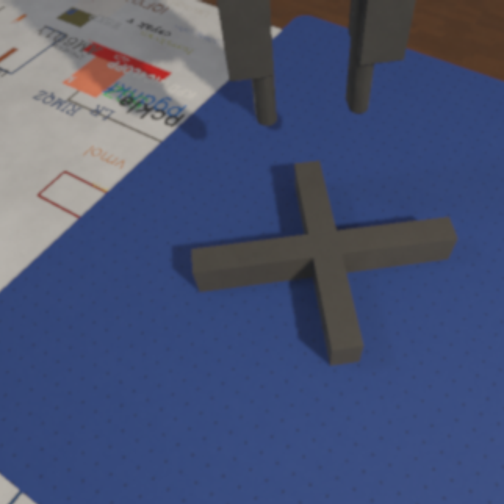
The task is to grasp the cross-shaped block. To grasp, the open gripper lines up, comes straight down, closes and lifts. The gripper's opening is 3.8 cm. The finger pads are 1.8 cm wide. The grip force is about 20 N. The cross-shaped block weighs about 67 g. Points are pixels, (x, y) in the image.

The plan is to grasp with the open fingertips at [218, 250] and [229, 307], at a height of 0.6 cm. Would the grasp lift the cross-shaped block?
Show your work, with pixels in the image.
Way in: clear.
The fingers overlap it by 1.4 cm from their tips.
Width at the pads: 1.4 cm
Once gripped, the pads press on it head-on.
Weight: about 67 g
Center of mass: [324, 254], 5.7 cm horizontally from the middle of where it's gripped
The pads can hold that.
Answer: Yes
